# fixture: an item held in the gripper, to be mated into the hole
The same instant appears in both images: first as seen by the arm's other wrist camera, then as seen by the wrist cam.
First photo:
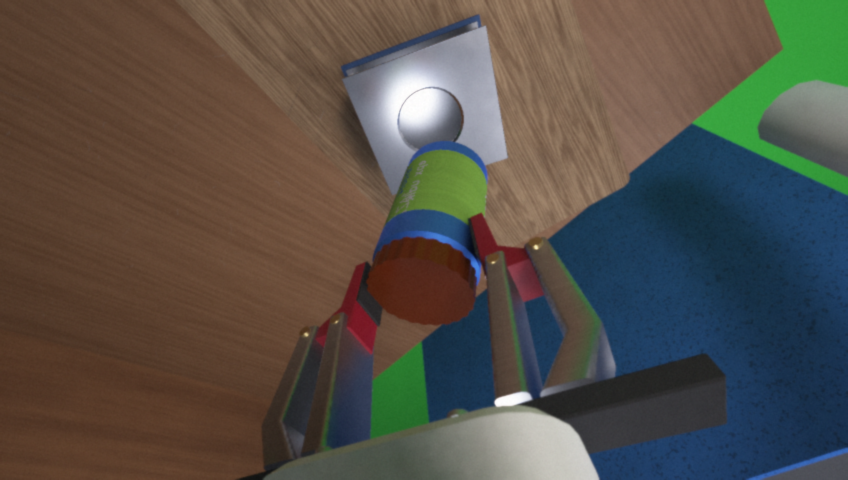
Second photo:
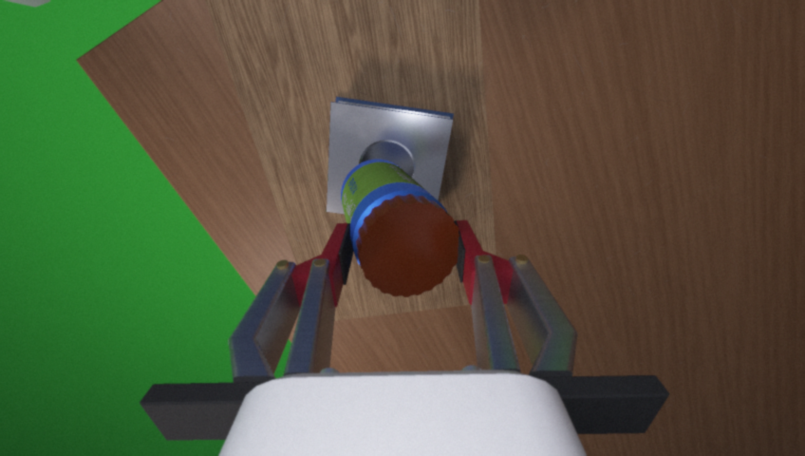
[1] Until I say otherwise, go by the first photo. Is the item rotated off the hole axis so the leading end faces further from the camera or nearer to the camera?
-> nearer
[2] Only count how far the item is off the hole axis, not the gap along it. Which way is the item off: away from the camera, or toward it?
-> away
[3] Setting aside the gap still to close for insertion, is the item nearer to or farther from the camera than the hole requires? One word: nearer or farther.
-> farther
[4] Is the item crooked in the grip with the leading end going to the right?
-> yes
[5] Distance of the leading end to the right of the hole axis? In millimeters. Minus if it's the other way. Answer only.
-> 0
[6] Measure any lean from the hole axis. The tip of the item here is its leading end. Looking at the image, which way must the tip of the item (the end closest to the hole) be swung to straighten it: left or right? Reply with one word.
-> left
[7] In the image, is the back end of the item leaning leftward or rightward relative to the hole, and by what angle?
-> Leftward, 16°
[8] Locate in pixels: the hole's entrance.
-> (430, 122)
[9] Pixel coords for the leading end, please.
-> (447, 176)
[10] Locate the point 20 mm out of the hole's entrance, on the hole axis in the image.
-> (433, 130)
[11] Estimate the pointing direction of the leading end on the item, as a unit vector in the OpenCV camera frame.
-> [0.18, -0.69, 0.70]
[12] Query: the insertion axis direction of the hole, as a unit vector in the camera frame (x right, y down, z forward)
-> [-0.08, -0.61, 0.79]
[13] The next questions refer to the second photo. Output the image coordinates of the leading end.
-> (376, 194)
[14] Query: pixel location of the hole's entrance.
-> (387, 169)
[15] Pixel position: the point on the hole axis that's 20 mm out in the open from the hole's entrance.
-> (385, 174)
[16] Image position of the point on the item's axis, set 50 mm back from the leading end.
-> (391, 219)
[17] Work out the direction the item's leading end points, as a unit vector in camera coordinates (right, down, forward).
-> [-0.25, -0.38, 0.89]
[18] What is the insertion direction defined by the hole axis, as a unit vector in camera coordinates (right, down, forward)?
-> [0.04, -0.39, 0.92]
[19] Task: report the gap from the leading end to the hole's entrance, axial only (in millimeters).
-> 94 mm
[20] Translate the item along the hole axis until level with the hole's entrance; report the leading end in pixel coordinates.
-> (387, 166)
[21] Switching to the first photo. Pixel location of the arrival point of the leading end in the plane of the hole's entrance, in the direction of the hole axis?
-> (431, 126)
